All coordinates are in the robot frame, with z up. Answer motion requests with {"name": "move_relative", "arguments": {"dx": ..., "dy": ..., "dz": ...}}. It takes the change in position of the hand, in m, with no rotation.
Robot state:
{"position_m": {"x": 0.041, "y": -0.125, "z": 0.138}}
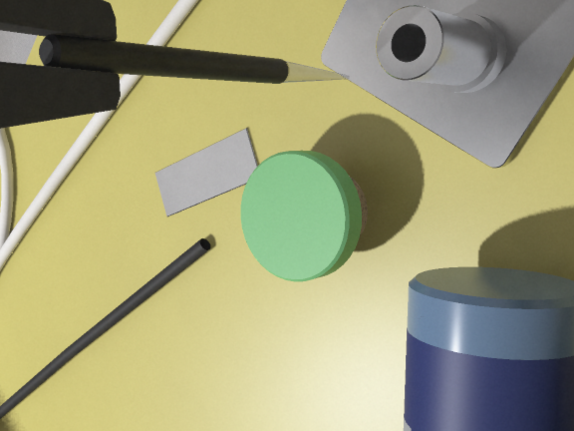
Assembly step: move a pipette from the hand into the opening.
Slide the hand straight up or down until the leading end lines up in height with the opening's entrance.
{"name": "move_relative", "arguments": {"dx": 0.000, "dy": 0.000, "dz": -0.001}}
